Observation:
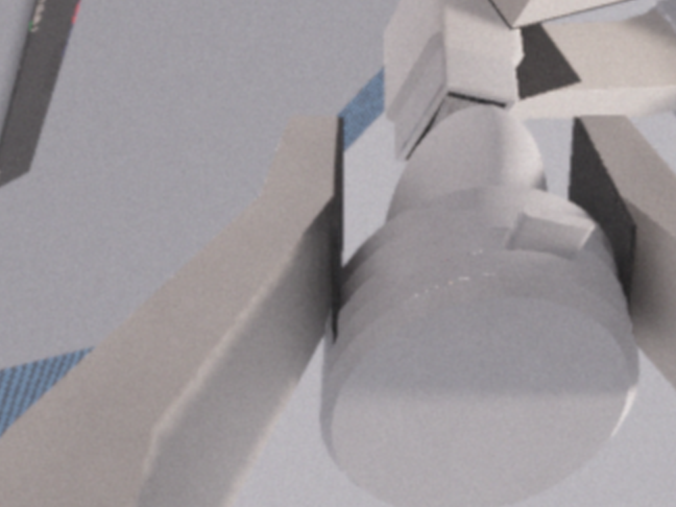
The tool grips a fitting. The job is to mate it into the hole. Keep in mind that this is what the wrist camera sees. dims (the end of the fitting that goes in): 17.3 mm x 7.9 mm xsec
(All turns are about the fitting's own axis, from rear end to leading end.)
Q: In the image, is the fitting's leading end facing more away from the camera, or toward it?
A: away
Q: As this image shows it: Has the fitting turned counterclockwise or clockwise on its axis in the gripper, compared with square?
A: clockwise
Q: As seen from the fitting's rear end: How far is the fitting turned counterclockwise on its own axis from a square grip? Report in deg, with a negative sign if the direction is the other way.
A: -17
